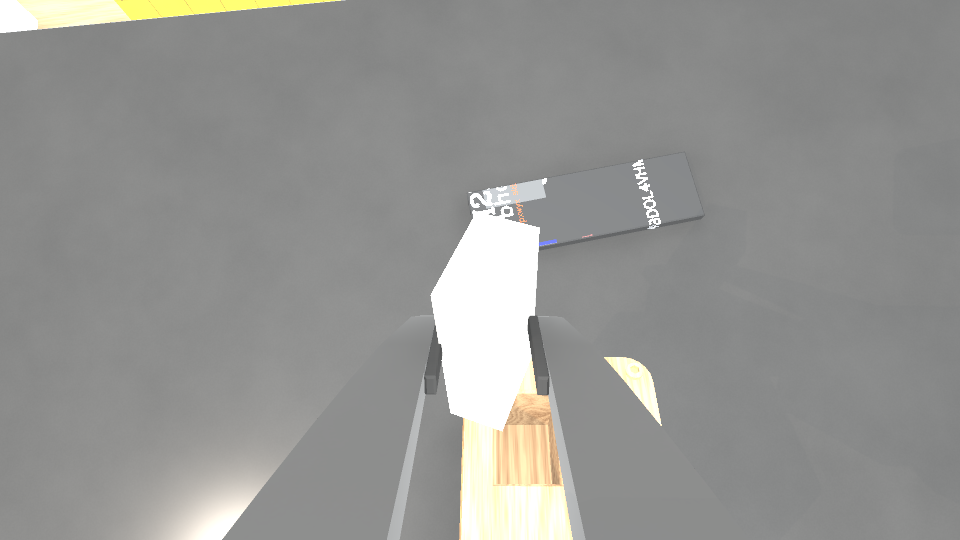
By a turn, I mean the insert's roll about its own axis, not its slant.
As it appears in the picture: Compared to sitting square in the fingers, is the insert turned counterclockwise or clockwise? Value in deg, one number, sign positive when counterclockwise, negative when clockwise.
-21

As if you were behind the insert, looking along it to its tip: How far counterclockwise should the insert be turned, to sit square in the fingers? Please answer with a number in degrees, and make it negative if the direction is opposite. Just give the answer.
+21

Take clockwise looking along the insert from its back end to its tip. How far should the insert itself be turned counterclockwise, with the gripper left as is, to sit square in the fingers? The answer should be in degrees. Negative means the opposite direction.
+21

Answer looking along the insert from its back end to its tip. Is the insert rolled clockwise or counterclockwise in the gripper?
Clockwise
